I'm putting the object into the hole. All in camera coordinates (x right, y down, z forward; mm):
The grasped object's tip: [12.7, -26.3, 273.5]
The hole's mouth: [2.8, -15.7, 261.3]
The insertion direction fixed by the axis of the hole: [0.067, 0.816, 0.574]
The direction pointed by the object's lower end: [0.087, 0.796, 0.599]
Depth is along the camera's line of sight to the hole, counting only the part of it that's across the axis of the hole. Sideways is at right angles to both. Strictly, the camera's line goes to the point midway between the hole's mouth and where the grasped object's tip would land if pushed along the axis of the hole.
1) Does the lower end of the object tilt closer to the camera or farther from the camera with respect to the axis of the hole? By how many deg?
farther, 2 degrees

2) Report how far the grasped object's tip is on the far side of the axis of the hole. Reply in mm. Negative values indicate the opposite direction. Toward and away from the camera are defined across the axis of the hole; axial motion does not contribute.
16.0

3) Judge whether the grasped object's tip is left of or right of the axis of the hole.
right

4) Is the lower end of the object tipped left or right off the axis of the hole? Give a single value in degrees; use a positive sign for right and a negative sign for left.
1
